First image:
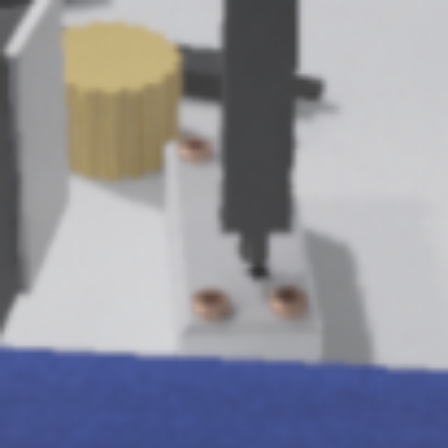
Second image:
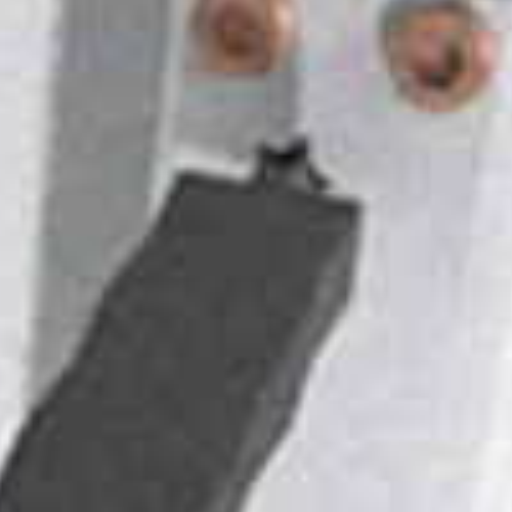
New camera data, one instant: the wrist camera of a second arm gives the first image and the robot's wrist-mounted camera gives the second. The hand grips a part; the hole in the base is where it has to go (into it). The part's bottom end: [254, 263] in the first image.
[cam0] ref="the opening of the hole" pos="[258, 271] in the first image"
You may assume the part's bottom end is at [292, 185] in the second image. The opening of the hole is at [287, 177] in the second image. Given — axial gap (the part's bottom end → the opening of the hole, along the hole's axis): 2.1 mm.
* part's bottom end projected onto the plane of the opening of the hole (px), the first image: [254, 272]
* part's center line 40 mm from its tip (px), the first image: [259, 47]

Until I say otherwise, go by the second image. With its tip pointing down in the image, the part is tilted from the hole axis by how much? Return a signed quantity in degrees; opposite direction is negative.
-8

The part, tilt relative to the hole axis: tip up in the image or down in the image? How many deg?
up, 8°
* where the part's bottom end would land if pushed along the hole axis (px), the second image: [299, 175]
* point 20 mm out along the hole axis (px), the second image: [211, 276]
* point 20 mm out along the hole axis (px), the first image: [263, 177]

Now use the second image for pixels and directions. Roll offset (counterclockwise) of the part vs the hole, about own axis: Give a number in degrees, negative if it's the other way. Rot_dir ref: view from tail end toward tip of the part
0
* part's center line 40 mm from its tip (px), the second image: [122, 498]

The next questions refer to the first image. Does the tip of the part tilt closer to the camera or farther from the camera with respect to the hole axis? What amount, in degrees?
closer, 8°

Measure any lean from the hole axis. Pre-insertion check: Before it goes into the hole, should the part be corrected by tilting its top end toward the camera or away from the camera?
Its top end should be tilted 8° toward the camera.
